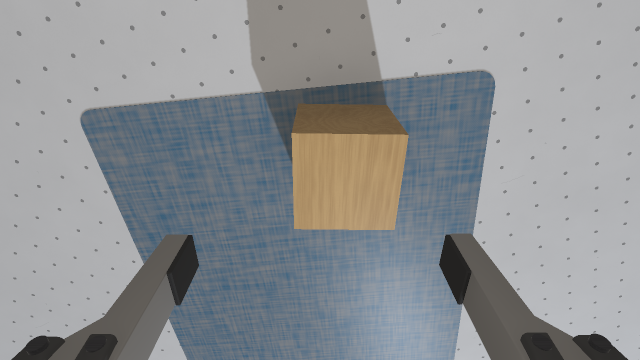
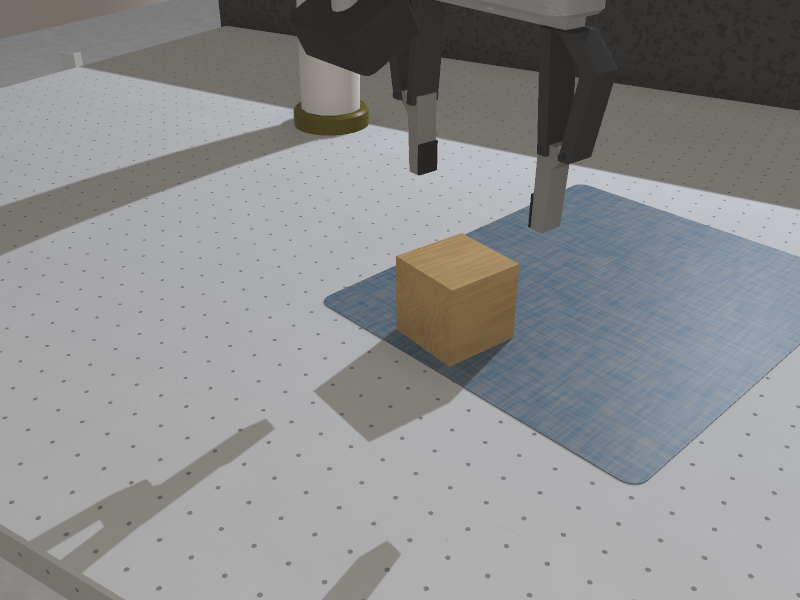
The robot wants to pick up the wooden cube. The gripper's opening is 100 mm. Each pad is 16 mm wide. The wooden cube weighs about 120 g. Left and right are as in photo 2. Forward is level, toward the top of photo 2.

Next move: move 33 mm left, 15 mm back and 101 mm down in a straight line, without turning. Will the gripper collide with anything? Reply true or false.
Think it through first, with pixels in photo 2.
Path of the gripper's tip: (479, 196) to (424, 344)
Height above the table: 109 mm to 8 mm
Nothing is in the way.
Answer: false
